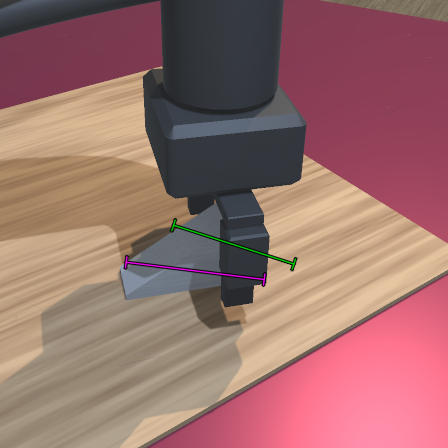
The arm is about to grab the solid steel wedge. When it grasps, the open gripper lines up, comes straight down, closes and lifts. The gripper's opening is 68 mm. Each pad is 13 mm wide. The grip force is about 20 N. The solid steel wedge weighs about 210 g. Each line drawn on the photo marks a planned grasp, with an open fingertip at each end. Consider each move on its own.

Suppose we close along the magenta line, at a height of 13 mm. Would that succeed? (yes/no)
no

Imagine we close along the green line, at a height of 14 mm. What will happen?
It slips out as the fingers close.
